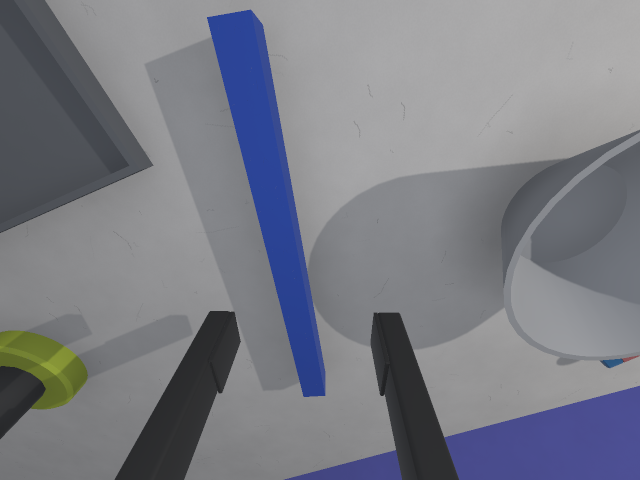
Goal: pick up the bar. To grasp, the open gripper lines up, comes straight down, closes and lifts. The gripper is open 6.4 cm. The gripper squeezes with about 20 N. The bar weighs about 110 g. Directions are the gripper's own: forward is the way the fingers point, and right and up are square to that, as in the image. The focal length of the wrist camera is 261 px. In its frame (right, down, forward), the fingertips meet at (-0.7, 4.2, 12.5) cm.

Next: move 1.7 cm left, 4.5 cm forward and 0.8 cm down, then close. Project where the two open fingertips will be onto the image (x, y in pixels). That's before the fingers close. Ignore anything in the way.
(234, 282) and (332, 283)

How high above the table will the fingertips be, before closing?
3.1 cm

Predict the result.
The fingers miss it, and close on air.

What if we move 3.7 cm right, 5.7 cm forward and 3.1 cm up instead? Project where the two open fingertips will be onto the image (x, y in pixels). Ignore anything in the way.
(317, 220) and (422, 220)
